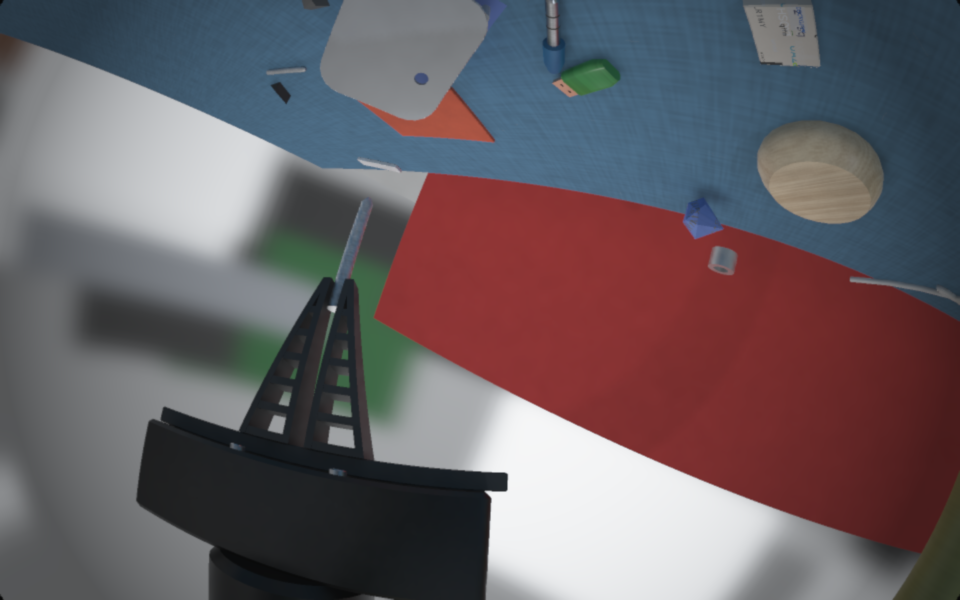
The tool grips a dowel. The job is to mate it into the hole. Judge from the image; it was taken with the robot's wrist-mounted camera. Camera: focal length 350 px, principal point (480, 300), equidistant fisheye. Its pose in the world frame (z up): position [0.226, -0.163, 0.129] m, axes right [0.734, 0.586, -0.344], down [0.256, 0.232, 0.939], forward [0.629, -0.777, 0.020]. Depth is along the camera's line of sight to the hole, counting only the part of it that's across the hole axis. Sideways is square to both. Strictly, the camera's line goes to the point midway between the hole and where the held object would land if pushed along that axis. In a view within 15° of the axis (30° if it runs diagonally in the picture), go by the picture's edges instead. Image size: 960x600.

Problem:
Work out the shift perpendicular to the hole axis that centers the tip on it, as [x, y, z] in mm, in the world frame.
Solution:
[-9.5, 32.3, -23.1]

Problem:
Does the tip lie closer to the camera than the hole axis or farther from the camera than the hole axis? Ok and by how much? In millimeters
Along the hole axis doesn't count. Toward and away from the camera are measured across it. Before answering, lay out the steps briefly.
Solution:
Tip at (368, 199), hole at (421, 79)
Gap along the axis ≈ 47.4 mm
Pushed straight in, it lands at (392, 139)
Its miss has a component of 66.8 px farther from the camera
Scale that way ≈ 1.64 px/mm
Offset = 66.8 / 1.64 = 40.7 mm
Answer: 40.7 mm farther

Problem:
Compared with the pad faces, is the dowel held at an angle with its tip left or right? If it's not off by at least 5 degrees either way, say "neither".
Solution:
neither

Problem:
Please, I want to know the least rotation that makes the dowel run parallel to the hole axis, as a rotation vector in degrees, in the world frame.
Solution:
[0, 0, 0]

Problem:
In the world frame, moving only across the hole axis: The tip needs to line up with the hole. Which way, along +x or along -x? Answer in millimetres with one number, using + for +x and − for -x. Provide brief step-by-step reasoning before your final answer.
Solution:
Move right ≈ 1.3 mm, along [0.96, 0.29, -0.04]
Move farther from the camera ≈ -40.8 mm, along [0.26, -0.78, 0.56]
x: 1.3 × 0.96 + -40.8 × 0.26 = -9.4 mm
Answer: -9.4

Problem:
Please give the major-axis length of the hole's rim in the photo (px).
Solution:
14

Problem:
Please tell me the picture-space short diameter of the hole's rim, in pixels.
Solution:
12

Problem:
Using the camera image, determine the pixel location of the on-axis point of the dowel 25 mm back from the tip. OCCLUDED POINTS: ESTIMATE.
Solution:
(354, 241)

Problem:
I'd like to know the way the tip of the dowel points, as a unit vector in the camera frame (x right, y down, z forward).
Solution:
[0.05, -0.87, 0.49]

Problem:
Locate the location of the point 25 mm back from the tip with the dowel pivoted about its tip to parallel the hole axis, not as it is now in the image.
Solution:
(354, 241)

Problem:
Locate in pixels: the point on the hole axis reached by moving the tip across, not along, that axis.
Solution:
(398, 131)

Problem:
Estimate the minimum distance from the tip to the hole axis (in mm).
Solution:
40.9
